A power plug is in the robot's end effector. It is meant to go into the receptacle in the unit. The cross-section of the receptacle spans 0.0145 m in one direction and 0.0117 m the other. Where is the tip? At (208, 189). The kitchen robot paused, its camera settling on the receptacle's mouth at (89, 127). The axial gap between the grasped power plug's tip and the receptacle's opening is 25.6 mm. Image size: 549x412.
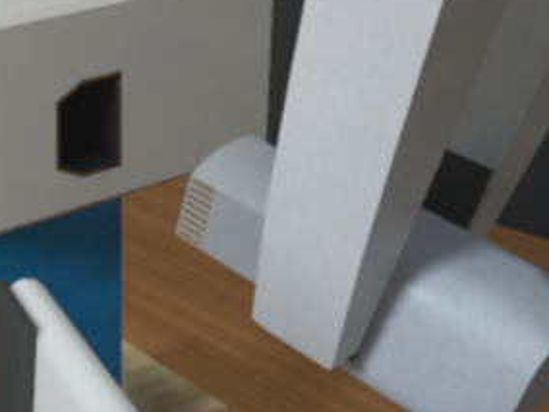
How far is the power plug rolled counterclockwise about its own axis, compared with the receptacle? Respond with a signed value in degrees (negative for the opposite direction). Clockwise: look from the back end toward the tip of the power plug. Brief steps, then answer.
Across its tip, its midline runs from (197, 230) to (220, 146)
Matched to the receptacle, that would run from (195, 231) to (222, 145)
So it's rolled about 3° counterclockwise
=> 3
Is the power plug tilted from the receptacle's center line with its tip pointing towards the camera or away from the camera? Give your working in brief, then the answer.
If it were straight, the power plug would be seen about 51° from end-on
It's seen about 66° from end-on
Its back end leans 66 - 51 = 15° away from the camera, so its tip points towards the camera
=> Towards
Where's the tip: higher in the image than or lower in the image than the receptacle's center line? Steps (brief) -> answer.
Tip at (208, 189), receptacle at (89, 127)
Gap along the axis ≈ 25.6 mm
Pushed straight in, it lands at (76, 143)
Its miss has a component of 18.9 px down in the image
Scale that way ≈ 6.52 px/mm
Offset = 18.9 / 6.52 = 2.9 mm
=> Lower
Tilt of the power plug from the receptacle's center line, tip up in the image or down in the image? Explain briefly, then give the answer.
Tip at (208, 189)
30 mm back along its center line: (431, 317)
If it were straight, that would be at (427, 265)
The difference has a component of 49.1 px down in the image
At about 8.98 px/mm, that's 49.1 / 8.98 = 5.5 mm
Its back end leans asin(5.5 / 30) = 11° that way, so its tip points up in the image
=> Up
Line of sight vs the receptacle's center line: 45°
